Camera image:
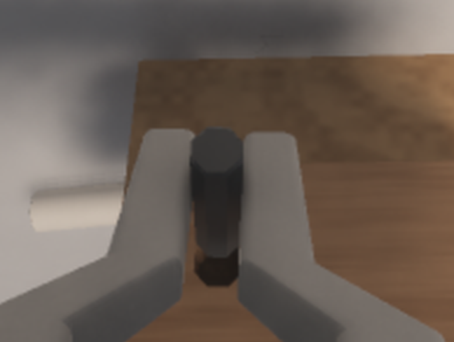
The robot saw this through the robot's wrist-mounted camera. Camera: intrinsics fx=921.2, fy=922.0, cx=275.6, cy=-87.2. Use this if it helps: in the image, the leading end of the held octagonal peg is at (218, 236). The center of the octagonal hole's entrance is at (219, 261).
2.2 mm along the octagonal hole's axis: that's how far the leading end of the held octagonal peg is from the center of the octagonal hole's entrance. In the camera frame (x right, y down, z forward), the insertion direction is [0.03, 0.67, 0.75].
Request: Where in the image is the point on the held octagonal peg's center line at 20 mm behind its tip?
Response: (217, 190)
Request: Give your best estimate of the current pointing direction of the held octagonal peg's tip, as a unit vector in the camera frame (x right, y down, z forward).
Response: [-0.04, 0.62, 0.78]
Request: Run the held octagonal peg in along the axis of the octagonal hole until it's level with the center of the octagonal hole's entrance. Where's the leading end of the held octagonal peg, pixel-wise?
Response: (219, 241)
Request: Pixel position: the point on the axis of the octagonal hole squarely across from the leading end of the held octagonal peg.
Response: (218, 255)
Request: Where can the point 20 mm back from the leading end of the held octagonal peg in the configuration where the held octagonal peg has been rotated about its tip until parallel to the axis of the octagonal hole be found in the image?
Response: (208, 183)
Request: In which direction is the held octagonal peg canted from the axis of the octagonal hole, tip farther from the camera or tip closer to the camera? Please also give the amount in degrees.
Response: 4° farther
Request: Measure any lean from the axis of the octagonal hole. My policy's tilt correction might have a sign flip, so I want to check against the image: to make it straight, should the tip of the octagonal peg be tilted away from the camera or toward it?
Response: The tip should be tilted toward the camera.
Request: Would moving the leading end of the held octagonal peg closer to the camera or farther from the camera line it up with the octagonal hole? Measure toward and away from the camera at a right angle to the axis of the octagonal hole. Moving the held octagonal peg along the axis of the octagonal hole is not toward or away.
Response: Closer
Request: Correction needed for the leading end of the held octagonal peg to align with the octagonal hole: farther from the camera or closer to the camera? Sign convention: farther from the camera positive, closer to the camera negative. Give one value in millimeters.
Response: -3
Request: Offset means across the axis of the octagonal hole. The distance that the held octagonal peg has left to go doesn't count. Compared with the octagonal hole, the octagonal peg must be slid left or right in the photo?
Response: Left
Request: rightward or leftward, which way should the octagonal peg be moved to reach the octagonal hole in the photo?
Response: leftward
